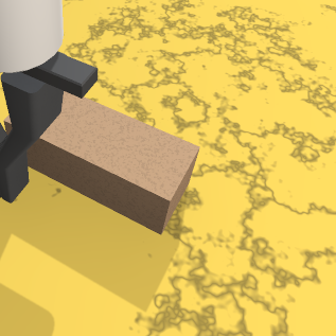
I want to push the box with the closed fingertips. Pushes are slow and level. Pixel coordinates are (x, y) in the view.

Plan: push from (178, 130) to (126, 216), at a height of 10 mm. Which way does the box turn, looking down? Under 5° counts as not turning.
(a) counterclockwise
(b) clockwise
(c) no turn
b
